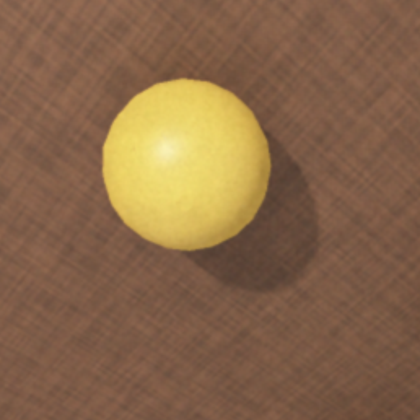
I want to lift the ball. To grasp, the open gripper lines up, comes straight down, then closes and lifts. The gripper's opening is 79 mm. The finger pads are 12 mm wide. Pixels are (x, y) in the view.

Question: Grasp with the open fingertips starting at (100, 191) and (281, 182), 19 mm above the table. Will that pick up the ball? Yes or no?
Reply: Yes
